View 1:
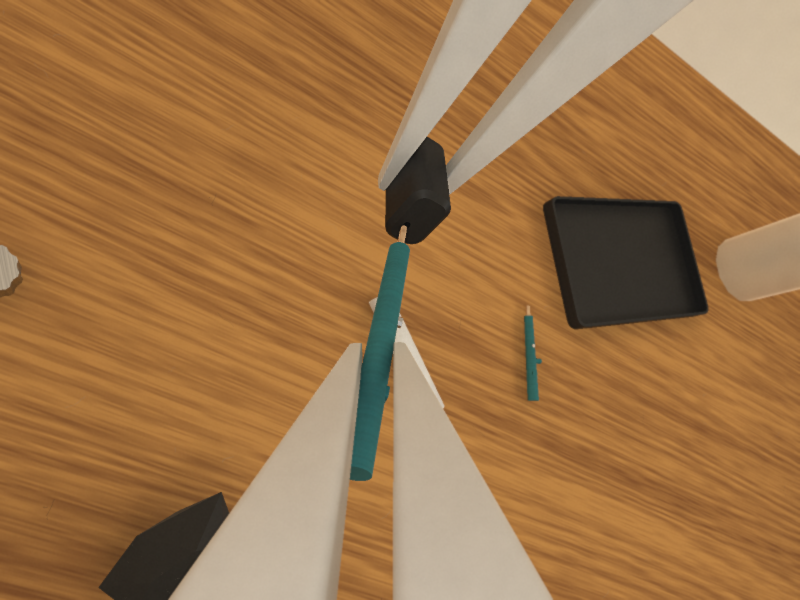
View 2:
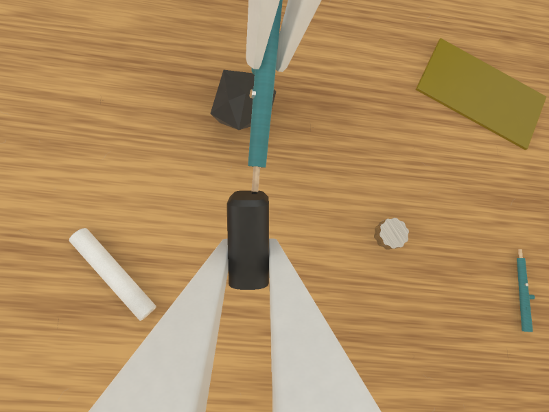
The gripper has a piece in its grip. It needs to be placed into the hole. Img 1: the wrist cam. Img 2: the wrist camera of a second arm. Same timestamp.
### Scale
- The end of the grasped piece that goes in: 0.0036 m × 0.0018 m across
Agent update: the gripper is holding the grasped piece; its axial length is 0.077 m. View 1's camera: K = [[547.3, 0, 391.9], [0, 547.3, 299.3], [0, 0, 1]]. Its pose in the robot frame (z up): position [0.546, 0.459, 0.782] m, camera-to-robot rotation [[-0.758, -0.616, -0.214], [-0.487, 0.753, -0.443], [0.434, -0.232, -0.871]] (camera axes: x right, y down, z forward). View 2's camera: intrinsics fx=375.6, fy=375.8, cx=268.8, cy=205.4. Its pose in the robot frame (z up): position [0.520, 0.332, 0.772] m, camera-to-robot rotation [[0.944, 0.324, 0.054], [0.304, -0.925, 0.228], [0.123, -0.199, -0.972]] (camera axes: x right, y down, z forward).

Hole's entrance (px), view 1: (405, 226)
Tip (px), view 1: (403, 229)
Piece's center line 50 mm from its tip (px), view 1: (375, 370)
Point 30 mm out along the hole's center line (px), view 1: (408, 300)
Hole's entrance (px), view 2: (254, 193)
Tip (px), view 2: (254, 191)
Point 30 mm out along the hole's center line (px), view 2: (253, 105)
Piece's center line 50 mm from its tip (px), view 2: (267, 49)
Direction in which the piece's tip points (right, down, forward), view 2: [-0.09, 0.99, 0.06]
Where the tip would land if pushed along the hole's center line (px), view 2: (254, 192)
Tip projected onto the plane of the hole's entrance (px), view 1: (403, 228)

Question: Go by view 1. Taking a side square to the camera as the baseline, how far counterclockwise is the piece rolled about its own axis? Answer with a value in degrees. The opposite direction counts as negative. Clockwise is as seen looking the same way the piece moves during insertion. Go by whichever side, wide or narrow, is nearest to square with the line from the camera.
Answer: -7

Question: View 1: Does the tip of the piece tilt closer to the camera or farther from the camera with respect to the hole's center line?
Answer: Closer

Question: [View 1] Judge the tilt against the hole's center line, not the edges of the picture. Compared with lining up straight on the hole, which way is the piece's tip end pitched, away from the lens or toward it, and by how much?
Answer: Toward the lens, 4°

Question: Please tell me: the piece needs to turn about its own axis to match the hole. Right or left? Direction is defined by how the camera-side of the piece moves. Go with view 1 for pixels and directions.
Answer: Right

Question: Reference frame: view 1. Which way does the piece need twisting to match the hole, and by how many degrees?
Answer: Clockwise, 21°

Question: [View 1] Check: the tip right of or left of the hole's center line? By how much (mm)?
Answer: Left, 0.6 mm

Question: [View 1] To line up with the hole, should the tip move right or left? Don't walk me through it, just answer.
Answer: Right

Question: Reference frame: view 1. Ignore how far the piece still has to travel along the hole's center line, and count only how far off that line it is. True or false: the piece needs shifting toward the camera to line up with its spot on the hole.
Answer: True

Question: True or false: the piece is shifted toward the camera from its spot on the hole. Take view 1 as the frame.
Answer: False

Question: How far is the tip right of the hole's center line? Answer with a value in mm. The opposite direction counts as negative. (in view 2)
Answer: 0.1

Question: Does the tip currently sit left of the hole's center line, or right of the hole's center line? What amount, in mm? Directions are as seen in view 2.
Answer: Right, 0.1 mm
